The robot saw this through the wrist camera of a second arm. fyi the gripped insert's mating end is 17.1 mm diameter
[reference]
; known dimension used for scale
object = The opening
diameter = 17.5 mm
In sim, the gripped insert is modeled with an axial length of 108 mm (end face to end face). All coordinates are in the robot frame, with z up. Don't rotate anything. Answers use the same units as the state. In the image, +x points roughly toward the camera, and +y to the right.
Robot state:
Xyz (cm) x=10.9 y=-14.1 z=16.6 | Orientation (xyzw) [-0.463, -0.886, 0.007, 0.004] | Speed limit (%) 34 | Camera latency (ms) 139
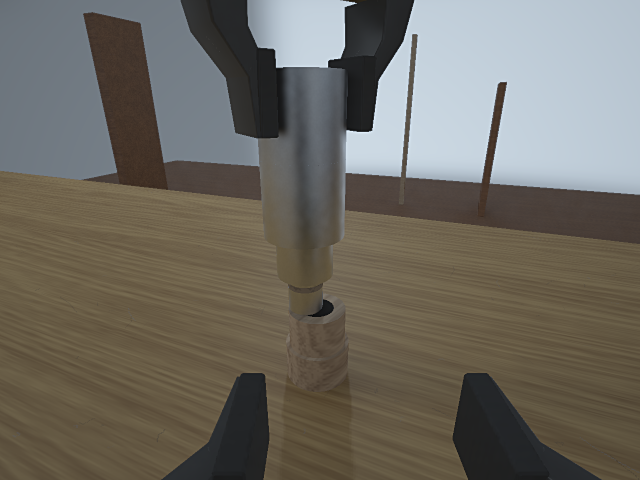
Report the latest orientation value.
[-0.463, -0.886, 0.007, 0.004]
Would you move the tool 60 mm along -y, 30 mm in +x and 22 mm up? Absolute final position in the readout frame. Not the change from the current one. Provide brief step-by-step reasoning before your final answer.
Now at x=10.9 y=-14.1 z=16.6
Move by x=3.0 y=-6.0 z=2.2
x: 10.9 + 3.0 = 13.9
y: -14.1 - 6.0 = -20.1
z: 16.6 + 2.2 = 18.8
=> x=13.9 y=-20.1 z=18.8
